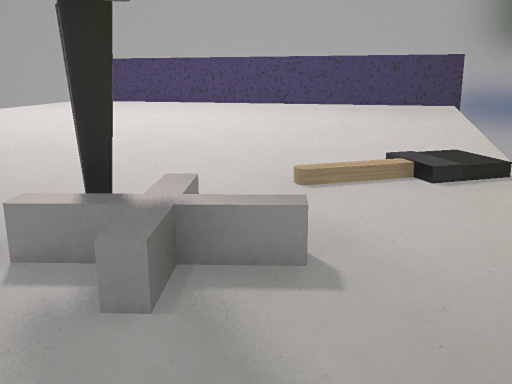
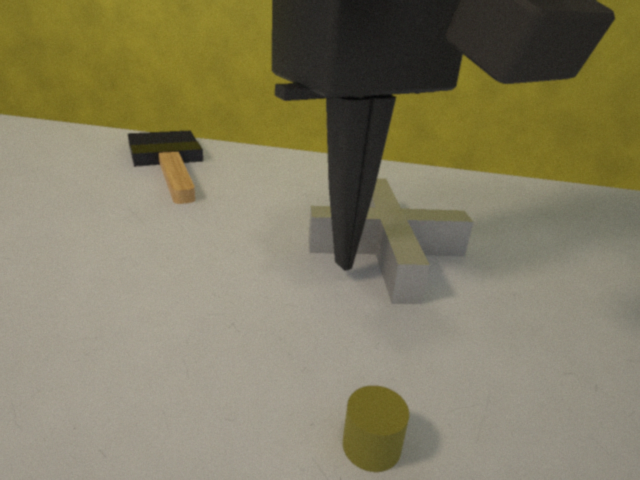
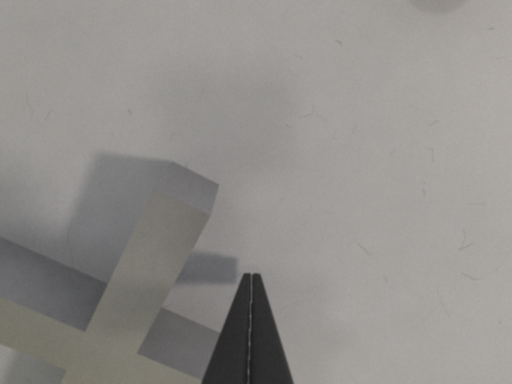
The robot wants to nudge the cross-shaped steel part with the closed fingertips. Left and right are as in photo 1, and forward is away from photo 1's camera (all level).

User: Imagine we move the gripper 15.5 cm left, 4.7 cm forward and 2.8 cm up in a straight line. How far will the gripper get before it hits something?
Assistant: All the way
